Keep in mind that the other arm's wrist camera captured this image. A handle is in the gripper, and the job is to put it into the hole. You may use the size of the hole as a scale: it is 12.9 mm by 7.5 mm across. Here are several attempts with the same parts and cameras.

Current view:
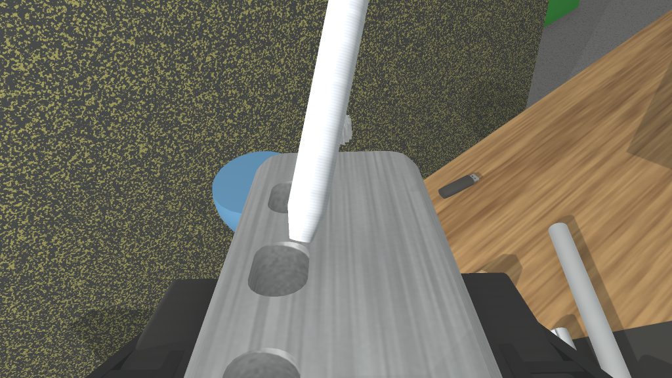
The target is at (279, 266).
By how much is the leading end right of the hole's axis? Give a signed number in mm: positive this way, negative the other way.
2.9
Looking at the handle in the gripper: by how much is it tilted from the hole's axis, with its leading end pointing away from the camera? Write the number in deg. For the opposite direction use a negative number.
-22
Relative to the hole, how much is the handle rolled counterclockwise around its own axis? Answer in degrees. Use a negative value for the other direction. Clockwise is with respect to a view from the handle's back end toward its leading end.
0

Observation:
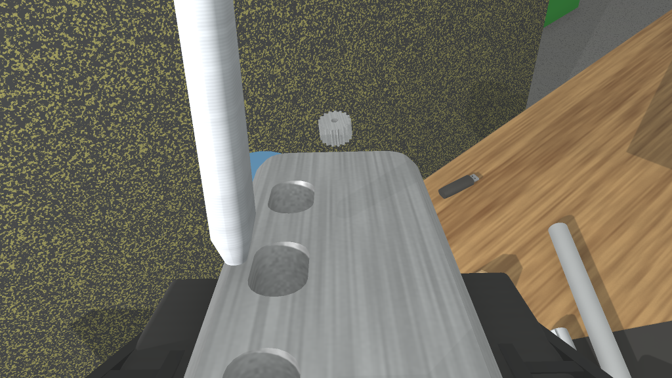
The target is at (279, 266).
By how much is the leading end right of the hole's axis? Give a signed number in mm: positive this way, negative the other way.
-5.2
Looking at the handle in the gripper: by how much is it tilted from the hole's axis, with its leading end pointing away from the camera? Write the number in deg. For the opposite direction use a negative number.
1
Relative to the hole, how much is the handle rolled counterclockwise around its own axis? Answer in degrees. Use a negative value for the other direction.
1

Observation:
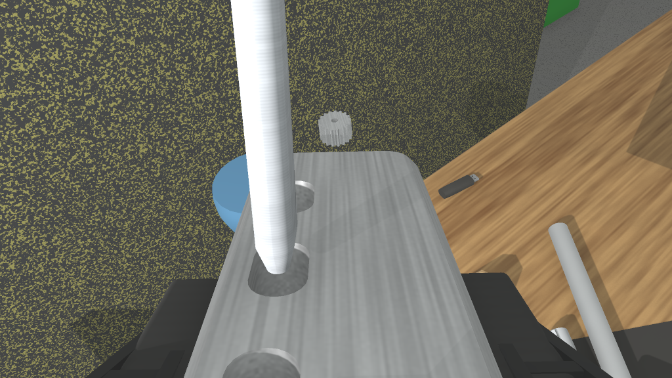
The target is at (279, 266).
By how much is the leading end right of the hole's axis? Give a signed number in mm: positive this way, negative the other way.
0.0
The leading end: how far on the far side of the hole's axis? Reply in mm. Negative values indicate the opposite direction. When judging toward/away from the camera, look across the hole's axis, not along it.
0.0
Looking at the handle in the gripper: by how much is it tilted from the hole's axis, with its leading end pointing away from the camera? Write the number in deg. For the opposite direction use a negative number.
0
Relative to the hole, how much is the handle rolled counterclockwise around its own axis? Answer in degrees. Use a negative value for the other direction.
0

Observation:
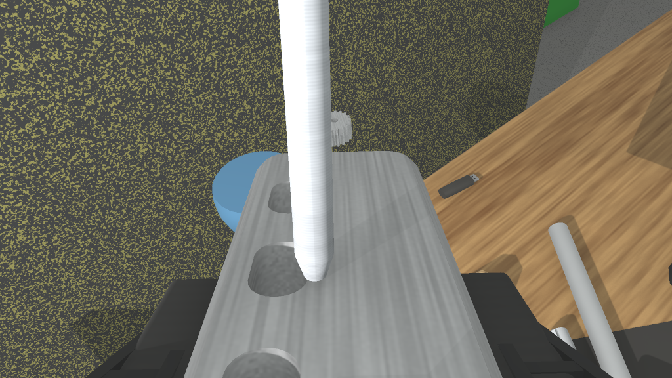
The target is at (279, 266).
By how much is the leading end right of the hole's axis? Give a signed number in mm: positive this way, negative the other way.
4.5
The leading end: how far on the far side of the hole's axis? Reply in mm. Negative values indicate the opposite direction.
-1.0
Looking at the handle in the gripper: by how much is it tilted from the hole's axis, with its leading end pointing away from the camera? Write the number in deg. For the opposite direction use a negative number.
2
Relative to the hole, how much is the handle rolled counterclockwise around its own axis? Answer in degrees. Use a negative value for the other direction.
3

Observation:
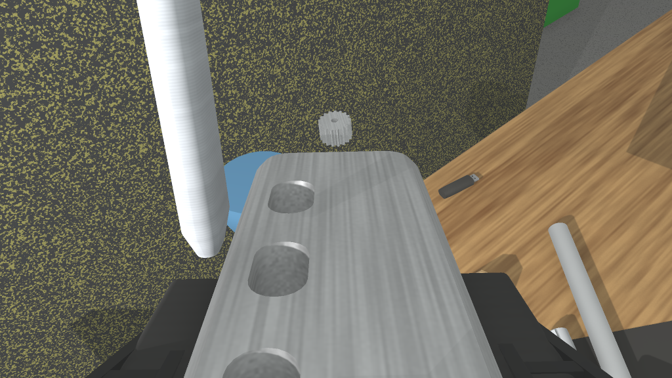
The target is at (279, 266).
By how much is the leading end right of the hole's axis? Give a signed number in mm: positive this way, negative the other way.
-8.5
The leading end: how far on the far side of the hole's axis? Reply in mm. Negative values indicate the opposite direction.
4.0
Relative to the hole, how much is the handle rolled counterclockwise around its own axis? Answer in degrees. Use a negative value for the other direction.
-1

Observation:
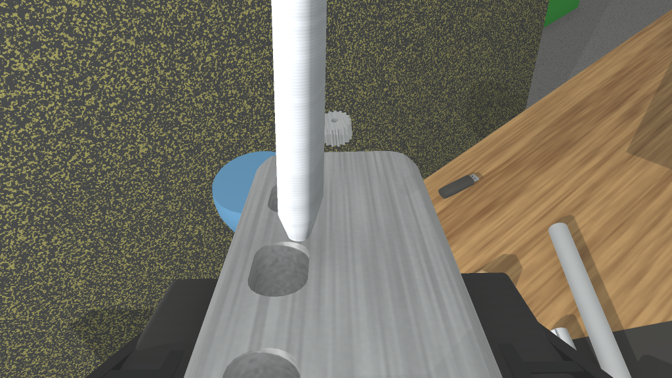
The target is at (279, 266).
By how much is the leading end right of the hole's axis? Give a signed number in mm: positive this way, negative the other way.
3.2
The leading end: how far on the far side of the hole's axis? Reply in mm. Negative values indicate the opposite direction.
4.3
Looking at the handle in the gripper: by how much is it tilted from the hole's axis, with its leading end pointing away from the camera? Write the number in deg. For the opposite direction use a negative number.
3
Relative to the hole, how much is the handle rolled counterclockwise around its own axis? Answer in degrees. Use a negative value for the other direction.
-10

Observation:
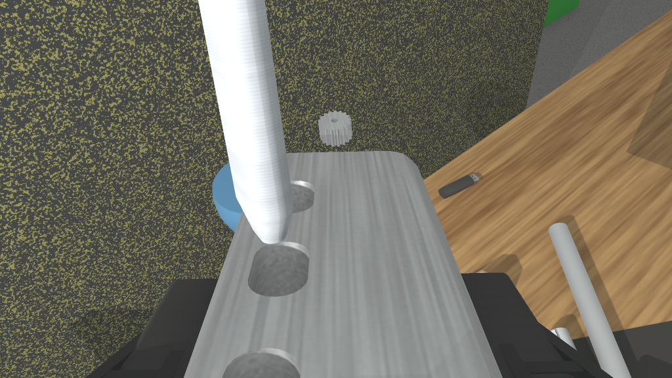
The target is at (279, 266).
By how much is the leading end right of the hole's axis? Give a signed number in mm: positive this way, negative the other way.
-1.0
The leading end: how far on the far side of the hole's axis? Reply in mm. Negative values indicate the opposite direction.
-3.9
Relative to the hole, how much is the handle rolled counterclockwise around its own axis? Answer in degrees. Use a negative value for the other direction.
27

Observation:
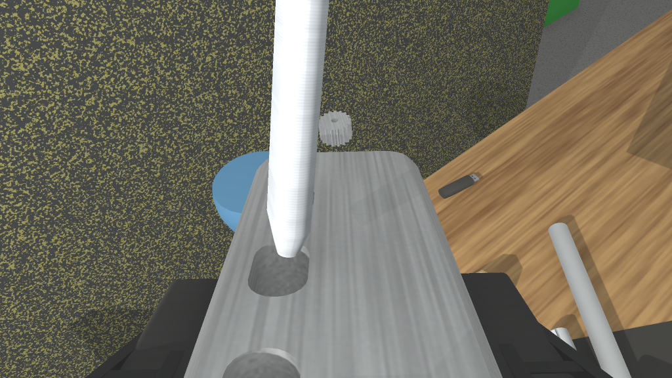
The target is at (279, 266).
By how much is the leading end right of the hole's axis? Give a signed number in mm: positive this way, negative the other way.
1.0
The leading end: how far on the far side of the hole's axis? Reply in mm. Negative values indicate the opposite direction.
2.4
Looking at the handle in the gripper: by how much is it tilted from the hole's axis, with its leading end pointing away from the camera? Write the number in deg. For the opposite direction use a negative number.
0
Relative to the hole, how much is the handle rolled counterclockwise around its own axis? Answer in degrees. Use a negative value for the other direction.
14
